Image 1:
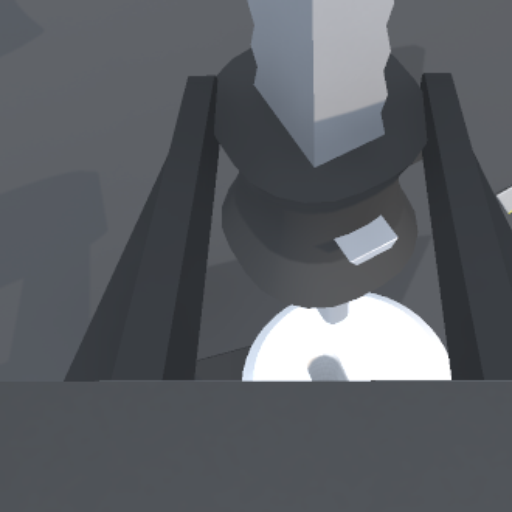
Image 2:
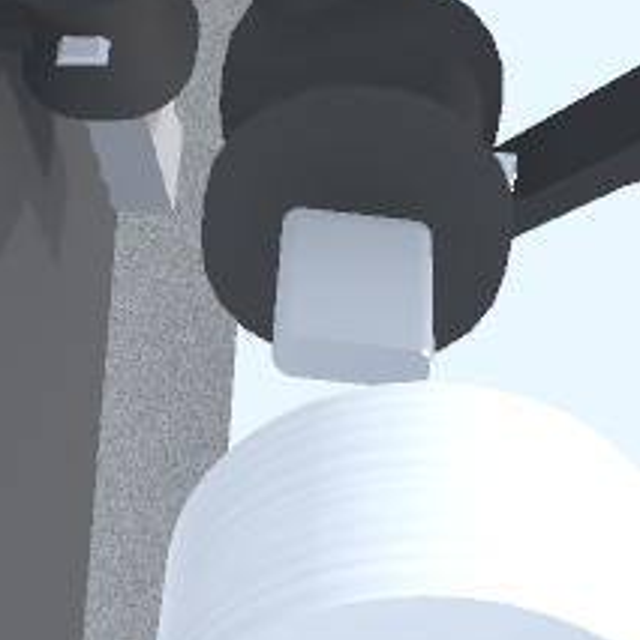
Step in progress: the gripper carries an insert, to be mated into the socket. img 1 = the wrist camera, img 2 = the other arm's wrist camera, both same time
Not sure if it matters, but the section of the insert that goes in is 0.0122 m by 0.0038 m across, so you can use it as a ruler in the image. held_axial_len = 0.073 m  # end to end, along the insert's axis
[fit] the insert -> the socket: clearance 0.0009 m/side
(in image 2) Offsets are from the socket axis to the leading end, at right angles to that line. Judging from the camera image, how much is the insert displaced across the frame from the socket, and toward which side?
6 mm toward the left
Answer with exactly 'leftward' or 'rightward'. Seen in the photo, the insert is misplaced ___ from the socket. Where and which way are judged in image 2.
leftward
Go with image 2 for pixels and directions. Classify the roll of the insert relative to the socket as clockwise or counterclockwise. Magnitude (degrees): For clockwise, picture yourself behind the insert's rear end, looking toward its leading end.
8.4° counterclockwise
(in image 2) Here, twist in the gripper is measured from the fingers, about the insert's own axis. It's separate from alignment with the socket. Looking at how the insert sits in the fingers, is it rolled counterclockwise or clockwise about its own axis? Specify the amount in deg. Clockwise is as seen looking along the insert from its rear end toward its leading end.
30.1° counterclockwise
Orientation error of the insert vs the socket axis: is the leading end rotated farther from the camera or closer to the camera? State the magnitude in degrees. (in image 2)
0.2° closer
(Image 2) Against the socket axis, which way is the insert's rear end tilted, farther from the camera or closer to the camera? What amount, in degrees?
0.2° farther
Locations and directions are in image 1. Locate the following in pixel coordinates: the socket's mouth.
[334, 390]
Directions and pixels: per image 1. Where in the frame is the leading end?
[319, 290]
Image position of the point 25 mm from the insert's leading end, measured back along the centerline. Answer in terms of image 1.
[318, 192]
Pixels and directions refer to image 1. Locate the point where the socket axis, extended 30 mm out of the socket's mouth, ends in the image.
[335, 295]
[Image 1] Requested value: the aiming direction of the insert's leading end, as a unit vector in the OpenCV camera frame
[0.02, 0.66, 0.75]
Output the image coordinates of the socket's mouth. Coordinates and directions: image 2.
[435, 544]
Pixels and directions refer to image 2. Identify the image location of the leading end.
[352, 363]
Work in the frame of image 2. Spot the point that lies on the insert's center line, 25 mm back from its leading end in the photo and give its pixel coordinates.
[358, 196]
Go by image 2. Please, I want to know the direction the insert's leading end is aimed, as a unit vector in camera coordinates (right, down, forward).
[0.00, 0.69, -0.73]
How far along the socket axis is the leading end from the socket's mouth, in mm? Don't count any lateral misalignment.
22 mm
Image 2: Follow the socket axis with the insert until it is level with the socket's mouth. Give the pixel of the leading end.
[347, 544]
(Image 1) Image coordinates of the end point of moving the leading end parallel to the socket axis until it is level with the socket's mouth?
[320, 358]
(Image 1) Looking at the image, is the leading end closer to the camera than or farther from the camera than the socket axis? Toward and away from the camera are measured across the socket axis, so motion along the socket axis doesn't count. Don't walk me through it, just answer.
farther
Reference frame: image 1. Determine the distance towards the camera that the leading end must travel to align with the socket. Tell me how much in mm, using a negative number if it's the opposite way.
5
